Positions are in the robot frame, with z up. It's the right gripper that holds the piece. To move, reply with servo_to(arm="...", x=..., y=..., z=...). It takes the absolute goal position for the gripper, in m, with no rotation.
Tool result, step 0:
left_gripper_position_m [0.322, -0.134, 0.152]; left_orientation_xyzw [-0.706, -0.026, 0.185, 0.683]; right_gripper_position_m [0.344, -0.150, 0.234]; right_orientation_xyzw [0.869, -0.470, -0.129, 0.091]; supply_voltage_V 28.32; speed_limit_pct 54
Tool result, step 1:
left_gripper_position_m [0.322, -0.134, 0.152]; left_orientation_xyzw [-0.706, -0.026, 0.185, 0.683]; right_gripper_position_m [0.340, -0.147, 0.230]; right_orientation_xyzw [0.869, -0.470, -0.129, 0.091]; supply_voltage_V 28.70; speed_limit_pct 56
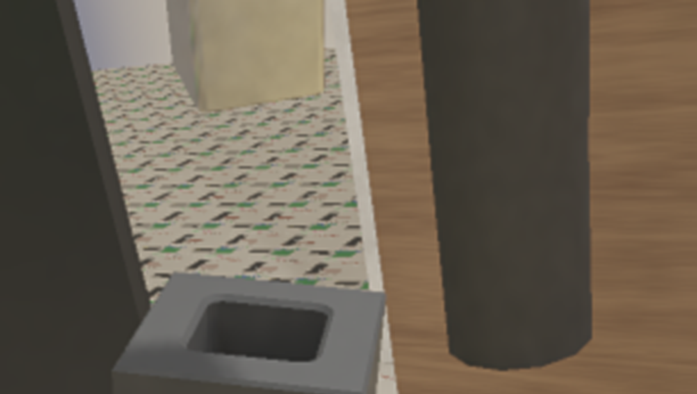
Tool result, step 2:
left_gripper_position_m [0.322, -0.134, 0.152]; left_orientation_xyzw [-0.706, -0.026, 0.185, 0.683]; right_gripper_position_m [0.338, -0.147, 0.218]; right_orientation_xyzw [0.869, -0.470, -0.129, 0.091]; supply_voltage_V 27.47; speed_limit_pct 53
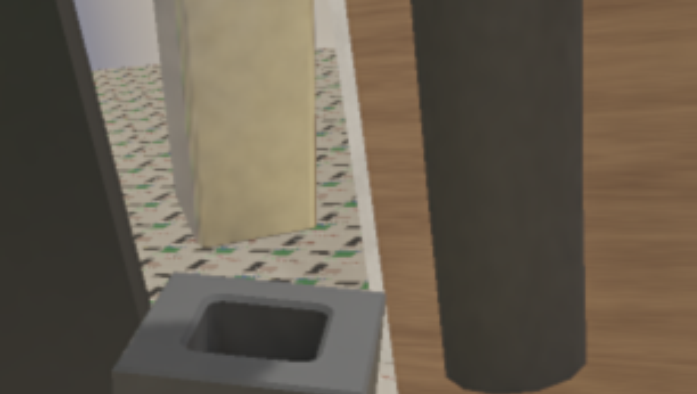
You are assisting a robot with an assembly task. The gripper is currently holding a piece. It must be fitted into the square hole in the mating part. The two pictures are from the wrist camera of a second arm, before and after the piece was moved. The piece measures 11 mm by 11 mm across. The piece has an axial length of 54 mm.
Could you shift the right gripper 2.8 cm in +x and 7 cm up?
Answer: servo_to(arm="right", x=0.366, y=-0.147, z=0.288)
